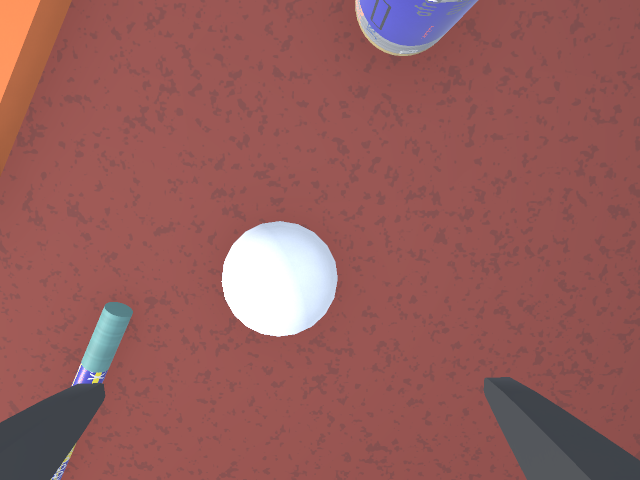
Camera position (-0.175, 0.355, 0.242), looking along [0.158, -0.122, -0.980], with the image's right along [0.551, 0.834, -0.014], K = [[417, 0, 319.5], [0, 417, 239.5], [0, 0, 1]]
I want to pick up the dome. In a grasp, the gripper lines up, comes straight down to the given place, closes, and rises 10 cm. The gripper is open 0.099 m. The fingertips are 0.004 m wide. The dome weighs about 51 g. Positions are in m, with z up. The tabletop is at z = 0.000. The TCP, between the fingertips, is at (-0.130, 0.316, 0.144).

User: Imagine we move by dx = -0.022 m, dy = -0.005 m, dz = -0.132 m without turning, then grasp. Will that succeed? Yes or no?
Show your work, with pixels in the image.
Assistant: Open fingertips: (194, 235) and (369, 231)
Their height above the table: 0.012 m
Way in: clear.
The fingers overlap it by 0.009 m from their tips.
They meet a corner or a slope.
That's too steep for friction to hold.
Answer: No

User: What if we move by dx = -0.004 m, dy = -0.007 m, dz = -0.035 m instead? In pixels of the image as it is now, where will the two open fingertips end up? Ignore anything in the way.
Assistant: (133, 333) and (420, 329)

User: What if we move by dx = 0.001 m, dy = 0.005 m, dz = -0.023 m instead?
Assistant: (157, 343) and (473, 338)
